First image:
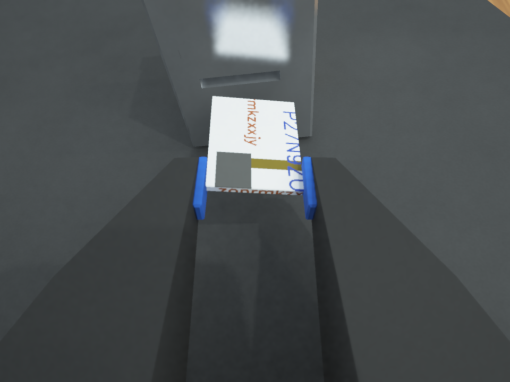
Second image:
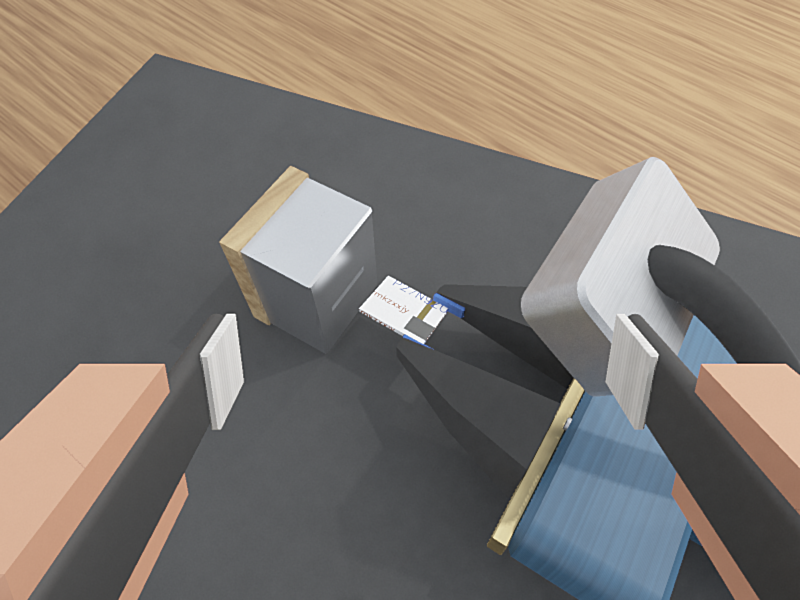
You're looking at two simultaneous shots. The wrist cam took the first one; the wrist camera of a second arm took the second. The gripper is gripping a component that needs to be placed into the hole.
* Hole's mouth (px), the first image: [240, 79]
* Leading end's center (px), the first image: [253, 101]
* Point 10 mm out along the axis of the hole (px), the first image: [240, 99]
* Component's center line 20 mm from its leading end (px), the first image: [254, 153]
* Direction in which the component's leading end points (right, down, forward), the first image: [-0.02, -0.83, 0.56]
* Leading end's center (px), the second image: [373, 293]
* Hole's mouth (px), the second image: [348, 288]
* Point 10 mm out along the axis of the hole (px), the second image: [366, 298]
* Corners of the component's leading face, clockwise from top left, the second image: [388, 275], [387, 278], [359, 311], [359, 308]
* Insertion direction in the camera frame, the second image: [-0.86, -0.44, 0.27]
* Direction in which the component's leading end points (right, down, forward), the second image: [-0.85, -0.47, 0.23]
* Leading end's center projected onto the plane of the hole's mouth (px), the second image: [353, 282]
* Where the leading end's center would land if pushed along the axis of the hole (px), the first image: [252, 78]

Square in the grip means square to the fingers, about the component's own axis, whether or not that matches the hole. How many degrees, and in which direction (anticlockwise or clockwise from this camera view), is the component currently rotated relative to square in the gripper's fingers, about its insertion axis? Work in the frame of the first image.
7°, clockwise

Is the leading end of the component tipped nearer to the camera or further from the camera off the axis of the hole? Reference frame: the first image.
Nearer

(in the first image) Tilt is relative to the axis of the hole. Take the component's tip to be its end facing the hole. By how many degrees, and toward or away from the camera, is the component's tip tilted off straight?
2 degrees, toward the camera.

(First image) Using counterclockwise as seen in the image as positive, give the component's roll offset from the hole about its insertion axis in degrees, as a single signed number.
-12
